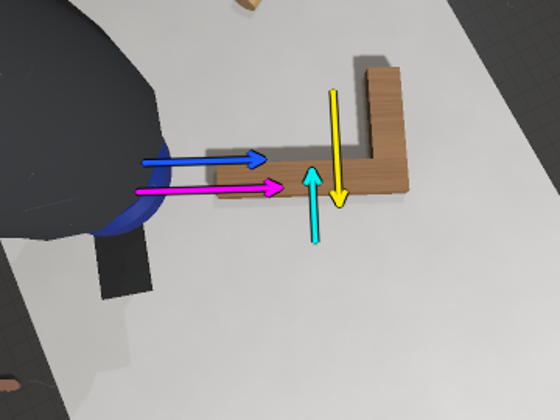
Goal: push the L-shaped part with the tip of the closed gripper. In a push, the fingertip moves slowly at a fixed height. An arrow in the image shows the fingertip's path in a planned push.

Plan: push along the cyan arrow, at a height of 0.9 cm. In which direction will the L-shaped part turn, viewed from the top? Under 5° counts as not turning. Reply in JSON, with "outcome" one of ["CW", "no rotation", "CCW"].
{"outcome": "CW"}
